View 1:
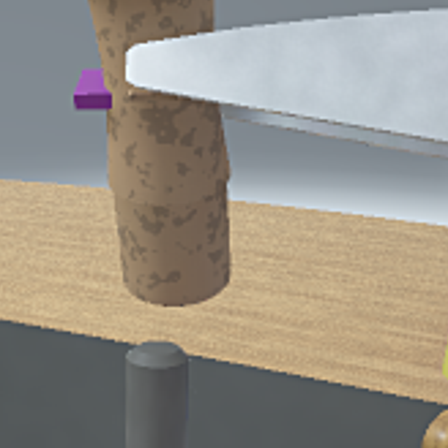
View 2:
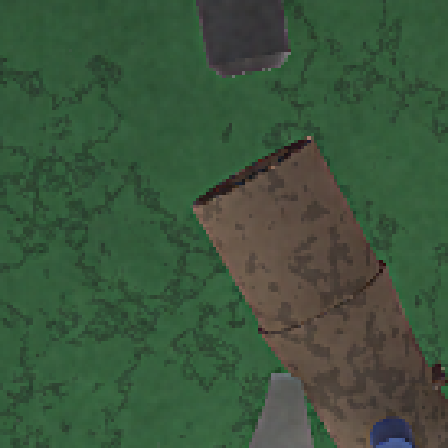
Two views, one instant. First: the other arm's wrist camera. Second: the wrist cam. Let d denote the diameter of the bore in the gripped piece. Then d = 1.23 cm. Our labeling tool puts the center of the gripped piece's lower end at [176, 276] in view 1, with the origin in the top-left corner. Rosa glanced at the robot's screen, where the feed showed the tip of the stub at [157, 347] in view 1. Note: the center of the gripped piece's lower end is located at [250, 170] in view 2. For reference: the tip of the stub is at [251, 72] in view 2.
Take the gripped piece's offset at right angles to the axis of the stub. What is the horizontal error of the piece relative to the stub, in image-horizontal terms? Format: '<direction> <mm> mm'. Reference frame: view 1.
right 3.6 mm

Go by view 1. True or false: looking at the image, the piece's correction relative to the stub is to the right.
False

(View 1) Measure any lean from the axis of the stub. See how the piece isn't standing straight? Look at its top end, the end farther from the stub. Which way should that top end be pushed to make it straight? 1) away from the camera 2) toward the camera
1

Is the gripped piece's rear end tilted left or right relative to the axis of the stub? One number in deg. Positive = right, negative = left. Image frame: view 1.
-4

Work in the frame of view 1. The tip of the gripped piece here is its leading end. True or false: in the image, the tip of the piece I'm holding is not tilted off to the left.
True
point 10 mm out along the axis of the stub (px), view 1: [157, 296]
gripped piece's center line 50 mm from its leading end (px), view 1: [154, 21]
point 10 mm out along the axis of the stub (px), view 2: [263, 142]
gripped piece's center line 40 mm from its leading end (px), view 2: [376, 396]
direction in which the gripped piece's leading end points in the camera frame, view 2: [-0.48, -0.83, -0.29]
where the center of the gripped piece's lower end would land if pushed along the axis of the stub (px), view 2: [233, 75]
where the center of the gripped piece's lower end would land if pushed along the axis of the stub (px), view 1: [176, 344]
